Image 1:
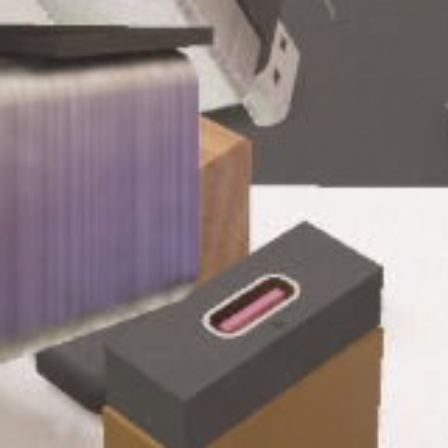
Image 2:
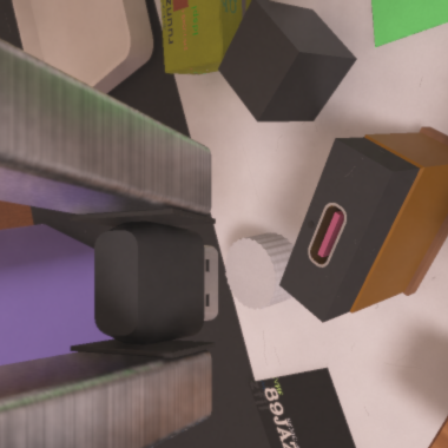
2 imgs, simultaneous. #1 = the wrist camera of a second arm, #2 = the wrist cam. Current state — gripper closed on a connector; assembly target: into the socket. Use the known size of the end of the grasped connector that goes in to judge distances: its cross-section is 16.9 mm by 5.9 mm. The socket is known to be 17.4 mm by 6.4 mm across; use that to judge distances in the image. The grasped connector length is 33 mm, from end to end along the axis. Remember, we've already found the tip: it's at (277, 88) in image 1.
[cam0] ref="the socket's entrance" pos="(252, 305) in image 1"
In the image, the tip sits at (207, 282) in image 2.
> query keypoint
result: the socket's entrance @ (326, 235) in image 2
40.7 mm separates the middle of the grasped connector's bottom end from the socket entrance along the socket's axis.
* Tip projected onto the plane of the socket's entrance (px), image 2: (320, 252)
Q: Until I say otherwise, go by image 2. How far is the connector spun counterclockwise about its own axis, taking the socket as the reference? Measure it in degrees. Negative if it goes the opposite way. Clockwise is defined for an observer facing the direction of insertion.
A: 33
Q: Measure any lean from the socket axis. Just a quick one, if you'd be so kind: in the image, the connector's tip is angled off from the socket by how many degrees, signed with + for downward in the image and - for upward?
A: +7°
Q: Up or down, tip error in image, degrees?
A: Down 7°
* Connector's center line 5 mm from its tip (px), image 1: (264, 66)
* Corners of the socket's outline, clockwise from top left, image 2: (329, 201), (347, 213), (323, 268), (307, 255)
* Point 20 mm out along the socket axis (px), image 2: (276, 247)
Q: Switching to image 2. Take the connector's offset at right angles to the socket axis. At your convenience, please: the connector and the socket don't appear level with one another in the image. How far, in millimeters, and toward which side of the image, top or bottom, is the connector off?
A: Toward the bottom, 4.2 mm
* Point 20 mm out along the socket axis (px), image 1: (253, 208)
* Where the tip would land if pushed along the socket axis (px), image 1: (273, 289)
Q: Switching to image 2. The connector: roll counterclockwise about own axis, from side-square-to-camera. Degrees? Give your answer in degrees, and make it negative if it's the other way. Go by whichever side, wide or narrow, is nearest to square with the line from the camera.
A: 0
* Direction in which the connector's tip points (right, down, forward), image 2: [0.41, 0.00, 0.91]
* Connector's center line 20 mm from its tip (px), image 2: (159, 282)
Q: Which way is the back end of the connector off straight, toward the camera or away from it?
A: Toward the camera, by 26°.
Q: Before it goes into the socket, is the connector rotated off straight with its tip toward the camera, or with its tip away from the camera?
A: It's rotated with its tip away from the camera.
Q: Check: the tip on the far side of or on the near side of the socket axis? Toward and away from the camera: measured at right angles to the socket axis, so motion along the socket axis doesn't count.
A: Far side
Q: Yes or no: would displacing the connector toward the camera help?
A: Yes
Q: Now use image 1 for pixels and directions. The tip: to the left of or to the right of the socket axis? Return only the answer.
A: Right
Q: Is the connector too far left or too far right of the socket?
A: right
